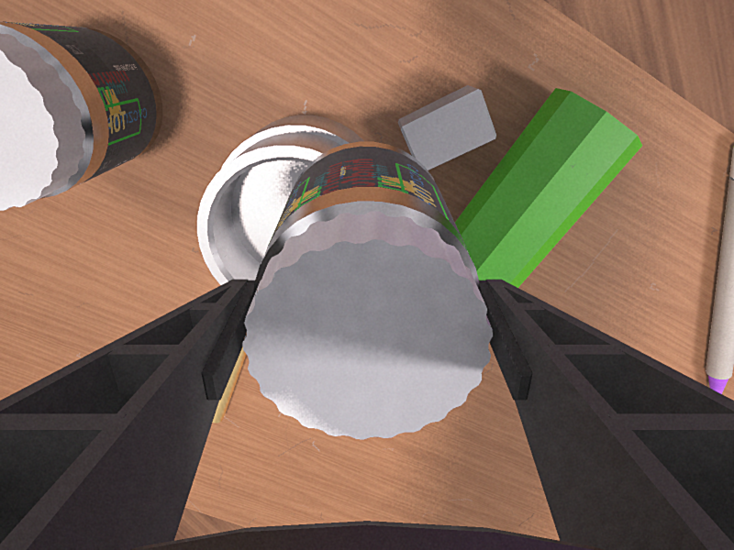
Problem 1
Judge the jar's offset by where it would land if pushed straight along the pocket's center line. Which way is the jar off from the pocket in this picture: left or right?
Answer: right
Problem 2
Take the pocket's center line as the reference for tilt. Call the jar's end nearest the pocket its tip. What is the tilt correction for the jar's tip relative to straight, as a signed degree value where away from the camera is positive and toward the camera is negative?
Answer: +2°
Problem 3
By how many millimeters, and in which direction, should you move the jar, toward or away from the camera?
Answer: 12.7 mm away from the camera
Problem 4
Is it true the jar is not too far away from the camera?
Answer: Yes
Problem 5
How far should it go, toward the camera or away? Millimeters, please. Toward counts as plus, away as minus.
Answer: -12.7 mm
